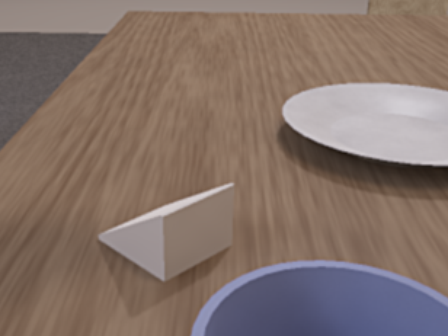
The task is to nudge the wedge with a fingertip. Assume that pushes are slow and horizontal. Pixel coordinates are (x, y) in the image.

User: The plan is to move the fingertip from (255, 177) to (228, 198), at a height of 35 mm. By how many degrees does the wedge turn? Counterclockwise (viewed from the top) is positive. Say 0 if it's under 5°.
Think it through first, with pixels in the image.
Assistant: In the image, it goes mostly left.
The center of mass is at (174, 227). Projected to the push's height, it's at (173, 196).
The push's line passes below the center of mass.
Pushing left, below the center of mass, turns it clockwise.
Answer: -13
